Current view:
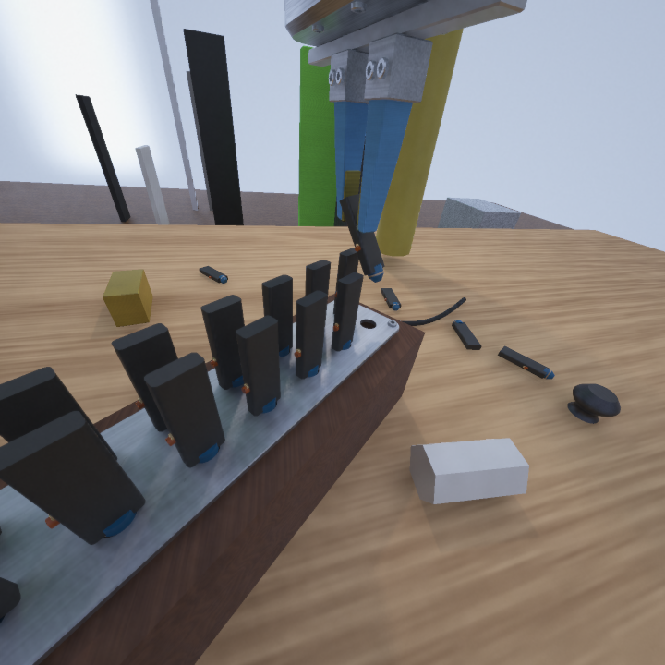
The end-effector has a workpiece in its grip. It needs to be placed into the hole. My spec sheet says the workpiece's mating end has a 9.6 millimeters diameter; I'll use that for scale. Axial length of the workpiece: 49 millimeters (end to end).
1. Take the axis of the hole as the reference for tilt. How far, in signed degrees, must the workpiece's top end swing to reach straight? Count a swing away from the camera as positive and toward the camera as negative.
-14°
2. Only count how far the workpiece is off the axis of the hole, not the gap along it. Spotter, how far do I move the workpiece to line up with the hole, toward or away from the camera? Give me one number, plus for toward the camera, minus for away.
+2 mm
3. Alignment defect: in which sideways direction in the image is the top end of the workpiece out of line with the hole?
Left
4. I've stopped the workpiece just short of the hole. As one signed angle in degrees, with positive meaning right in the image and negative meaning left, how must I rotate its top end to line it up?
29°
